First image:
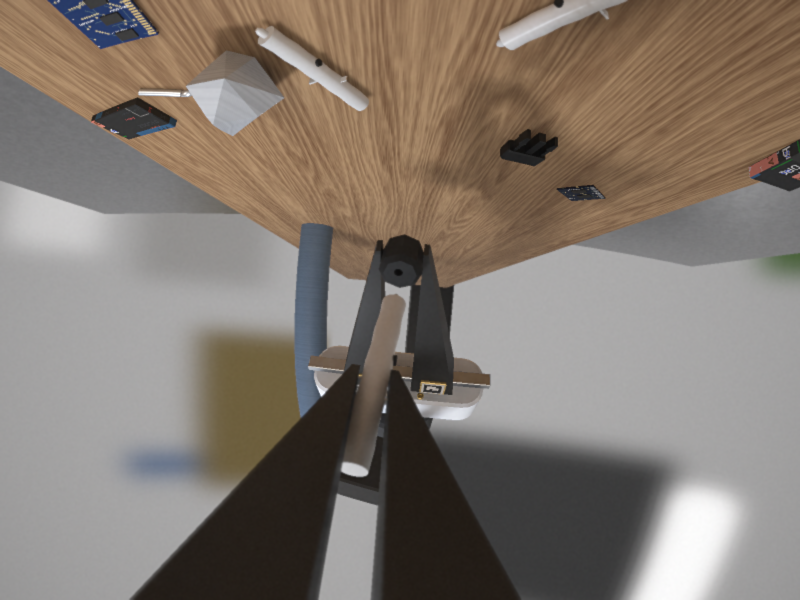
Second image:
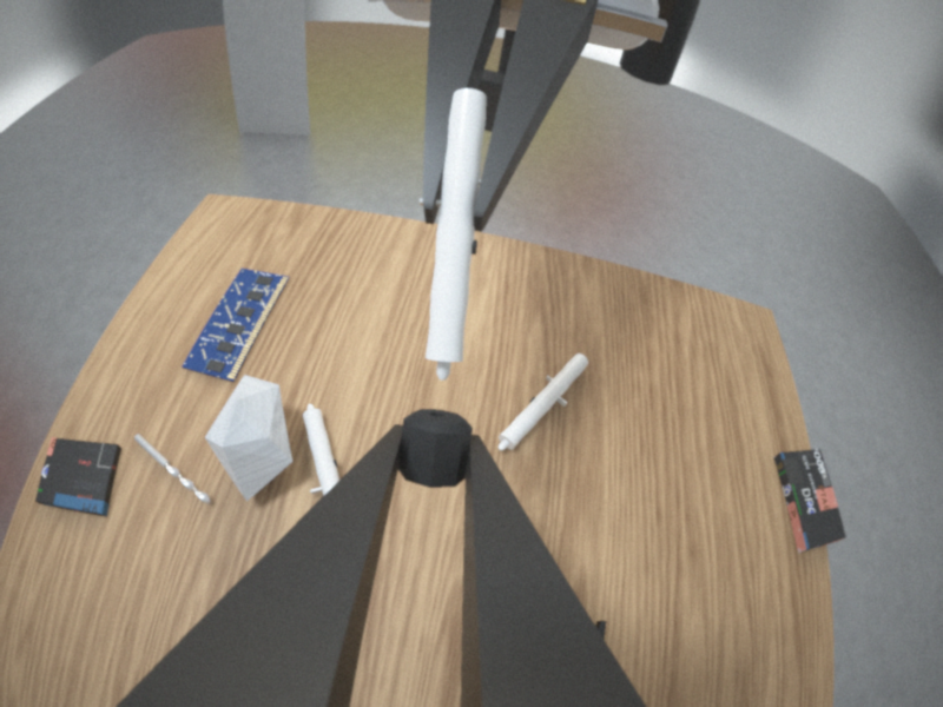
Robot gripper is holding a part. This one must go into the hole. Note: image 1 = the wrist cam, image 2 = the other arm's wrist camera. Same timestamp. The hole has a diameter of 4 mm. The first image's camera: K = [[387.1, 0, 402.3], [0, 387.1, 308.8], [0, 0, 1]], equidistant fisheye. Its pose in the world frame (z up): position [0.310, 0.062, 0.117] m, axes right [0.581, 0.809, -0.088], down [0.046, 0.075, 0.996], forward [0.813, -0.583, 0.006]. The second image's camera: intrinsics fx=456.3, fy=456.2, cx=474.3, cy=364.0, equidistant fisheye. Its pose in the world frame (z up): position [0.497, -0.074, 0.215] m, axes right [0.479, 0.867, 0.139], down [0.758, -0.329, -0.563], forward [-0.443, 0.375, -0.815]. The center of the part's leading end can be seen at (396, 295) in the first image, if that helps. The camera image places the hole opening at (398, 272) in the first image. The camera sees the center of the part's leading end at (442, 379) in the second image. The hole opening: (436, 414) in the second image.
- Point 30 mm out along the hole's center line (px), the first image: (389, 320)
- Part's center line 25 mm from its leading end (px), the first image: (385, 336)
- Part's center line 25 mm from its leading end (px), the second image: (450, 286)
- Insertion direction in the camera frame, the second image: [-0.14, 0.98, 0.14]
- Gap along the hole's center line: 1.09 cm
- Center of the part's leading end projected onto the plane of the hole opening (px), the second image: (437, 418)
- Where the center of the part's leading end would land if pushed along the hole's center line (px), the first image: (398, 279)
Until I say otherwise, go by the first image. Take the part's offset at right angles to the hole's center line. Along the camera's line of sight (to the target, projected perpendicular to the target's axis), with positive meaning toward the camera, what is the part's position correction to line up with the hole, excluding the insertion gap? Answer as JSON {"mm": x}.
{"mm": 3.8}
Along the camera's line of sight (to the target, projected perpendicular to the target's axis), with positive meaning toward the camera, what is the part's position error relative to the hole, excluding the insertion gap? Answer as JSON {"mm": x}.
{"mm": -3.8}
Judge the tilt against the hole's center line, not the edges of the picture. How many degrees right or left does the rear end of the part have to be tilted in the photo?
3° right.
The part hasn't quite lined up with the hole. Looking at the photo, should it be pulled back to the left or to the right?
It should be pulled back to the left.
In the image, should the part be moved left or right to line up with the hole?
Left
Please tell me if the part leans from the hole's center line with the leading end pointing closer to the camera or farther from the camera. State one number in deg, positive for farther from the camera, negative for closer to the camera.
1
